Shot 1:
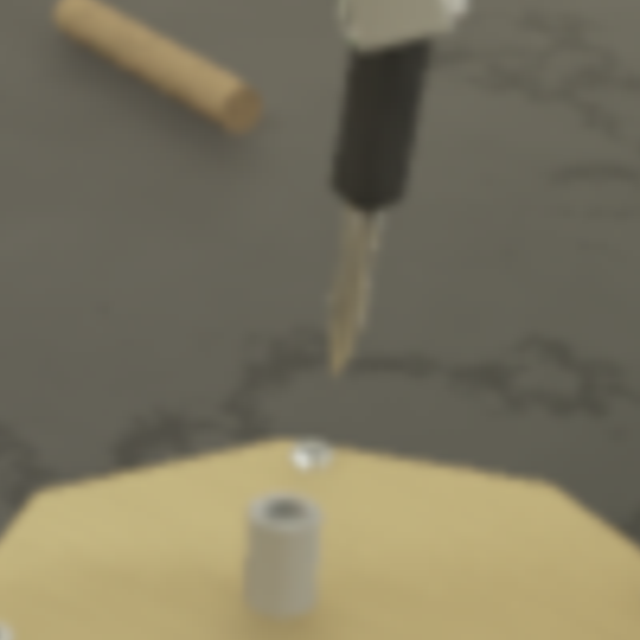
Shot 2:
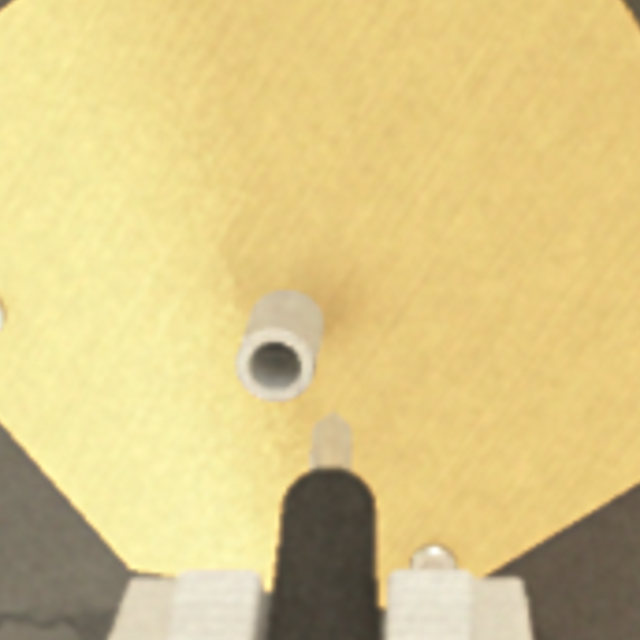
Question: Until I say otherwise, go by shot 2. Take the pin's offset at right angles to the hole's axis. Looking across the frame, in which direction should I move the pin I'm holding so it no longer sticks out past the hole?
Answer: To the left.
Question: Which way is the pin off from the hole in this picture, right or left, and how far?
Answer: Right, 7.9 mm
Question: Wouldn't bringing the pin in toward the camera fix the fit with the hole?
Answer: No
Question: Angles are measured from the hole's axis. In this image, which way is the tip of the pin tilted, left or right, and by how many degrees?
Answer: Left, 2 degrees
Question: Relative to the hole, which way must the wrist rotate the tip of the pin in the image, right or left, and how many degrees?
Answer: Right, 2 degrees
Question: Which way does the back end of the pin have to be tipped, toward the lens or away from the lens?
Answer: Away from the lens
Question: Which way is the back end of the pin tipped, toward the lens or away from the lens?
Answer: Toward the lens
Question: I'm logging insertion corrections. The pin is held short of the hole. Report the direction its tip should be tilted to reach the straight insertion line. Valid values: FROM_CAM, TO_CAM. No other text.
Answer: TO_CAM
